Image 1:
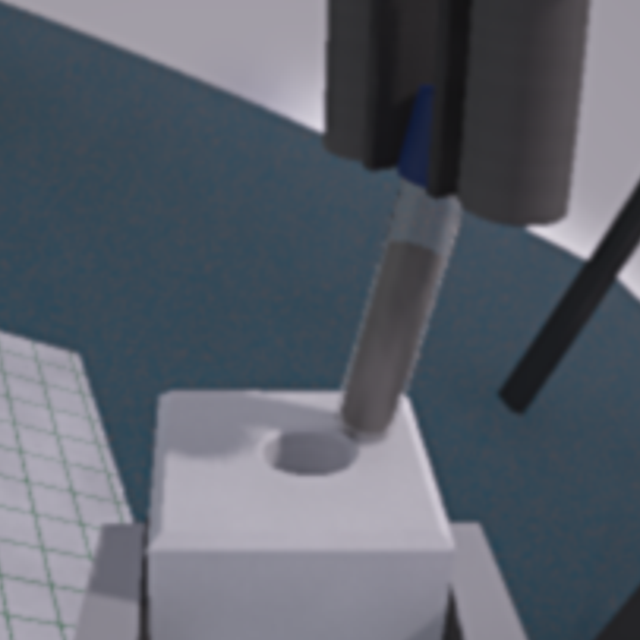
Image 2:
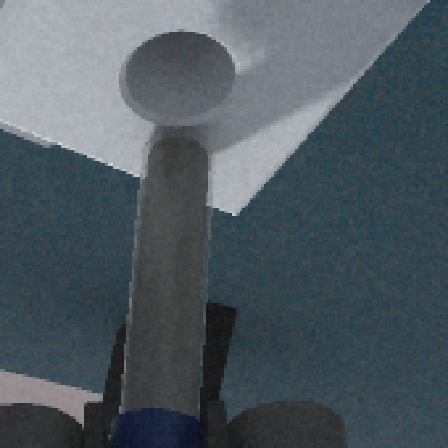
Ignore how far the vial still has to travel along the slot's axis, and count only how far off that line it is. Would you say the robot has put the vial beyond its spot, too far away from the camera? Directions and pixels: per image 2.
Yes

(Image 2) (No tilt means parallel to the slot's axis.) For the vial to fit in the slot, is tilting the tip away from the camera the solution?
Yes

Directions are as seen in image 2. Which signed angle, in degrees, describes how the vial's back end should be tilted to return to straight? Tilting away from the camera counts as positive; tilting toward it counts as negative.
-10°

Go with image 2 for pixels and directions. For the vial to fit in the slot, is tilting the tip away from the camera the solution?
Yes

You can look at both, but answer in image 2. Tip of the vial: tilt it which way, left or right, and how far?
6° to the left

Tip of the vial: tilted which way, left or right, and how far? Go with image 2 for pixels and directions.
6° to the right

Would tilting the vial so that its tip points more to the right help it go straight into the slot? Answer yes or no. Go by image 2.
no
